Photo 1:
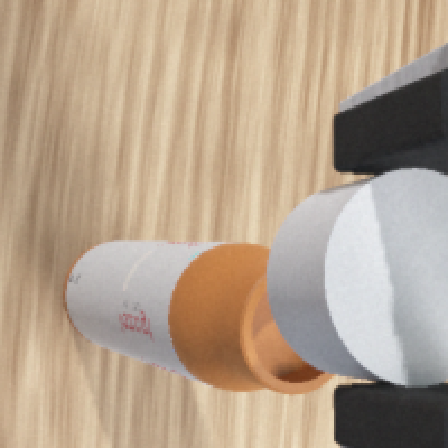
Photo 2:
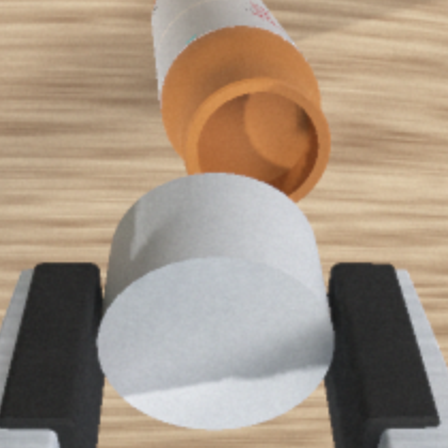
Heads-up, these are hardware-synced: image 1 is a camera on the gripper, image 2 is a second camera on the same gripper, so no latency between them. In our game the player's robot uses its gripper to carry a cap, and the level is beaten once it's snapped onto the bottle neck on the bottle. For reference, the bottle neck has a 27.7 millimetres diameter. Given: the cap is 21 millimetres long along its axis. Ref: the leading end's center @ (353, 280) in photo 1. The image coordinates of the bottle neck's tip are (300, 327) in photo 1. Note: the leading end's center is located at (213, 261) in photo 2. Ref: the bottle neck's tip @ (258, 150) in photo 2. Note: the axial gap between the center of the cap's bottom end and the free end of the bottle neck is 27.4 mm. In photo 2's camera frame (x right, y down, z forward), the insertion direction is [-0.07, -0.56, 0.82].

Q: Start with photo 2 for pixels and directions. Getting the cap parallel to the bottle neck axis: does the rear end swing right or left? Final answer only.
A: Right
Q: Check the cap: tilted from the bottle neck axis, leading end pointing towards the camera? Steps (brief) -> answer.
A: Leading end at (213, 261)
20 mm back along its center line: (216, 349)
If it were straight, that would be at (227, 335)
The difference has a component of 11.4 px away from the camera
At about 5.91 px/mm, that's 11.4 / 5.91 = 1.9 mm
Its rear end leans asin(1.9 / 20) = 5° that way, so its leading end points towards the camera
So: Yes
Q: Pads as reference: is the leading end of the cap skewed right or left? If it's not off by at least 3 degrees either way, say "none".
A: none
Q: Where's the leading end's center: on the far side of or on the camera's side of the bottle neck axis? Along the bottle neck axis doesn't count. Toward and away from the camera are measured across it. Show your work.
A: Photo 2: leading end at (213, 261), bottle neck at (258, 150)
Photo 1: leading end at (353, 280), bottle neck at (300, 327)
Let g be the gap along the axis, d the offset away from photo 2's camera, and s the offset to the right in photo 2
s ≈ -12.3 mm
In photo 2 it looks 13.7 mm out along the axis: 0.4 g + 0.91 d + 0.1 s = 13.7
In photo 1 it looks 7.4 mm out along the axis: 0.55 g - 0.76 d + 0.35 s = 7.4
Solving: g = 27.3 mm, d = 4.4 mm
So: Far side
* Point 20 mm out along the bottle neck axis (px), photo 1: (359, 338)
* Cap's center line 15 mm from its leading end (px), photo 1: (401, 278)
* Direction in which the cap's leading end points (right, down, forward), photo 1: [-0.50, 0.00, 0.87]
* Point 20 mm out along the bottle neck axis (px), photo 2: (276, 196)
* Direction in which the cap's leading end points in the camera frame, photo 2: [0.00, -0.66, 0.75]
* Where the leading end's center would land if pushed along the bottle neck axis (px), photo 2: (199, 187)
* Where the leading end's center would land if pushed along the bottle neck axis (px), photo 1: (271, 274)
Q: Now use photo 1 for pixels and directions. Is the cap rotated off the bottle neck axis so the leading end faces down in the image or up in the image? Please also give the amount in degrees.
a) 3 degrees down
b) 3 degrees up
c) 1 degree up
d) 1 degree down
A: a
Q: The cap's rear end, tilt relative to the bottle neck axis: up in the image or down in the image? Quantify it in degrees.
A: 3 degrees up
